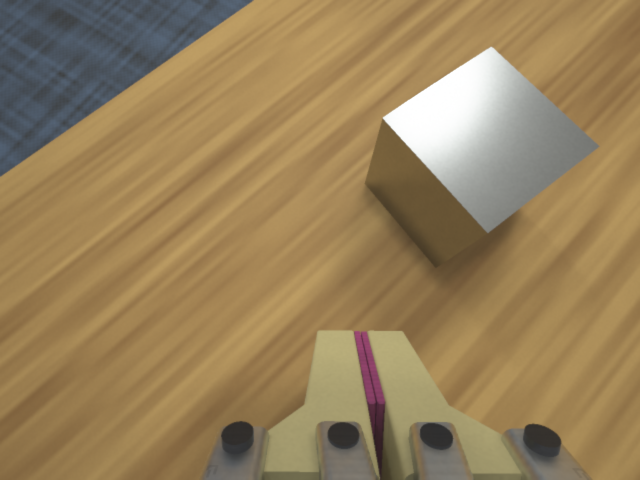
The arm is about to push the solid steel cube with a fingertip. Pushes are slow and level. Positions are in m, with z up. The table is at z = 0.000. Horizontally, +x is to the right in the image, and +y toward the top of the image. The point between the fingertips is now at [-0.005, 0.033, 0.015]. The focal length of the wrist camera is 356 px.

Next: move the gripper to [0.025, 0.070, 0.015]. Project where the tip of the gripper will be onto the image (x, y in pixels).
[458, 232]

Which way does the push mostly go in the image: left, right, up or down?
up

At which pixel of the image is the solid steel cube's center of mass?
[460, 168]

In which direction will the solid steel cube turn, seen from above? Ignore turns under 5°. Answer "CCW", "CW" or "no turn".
CCW
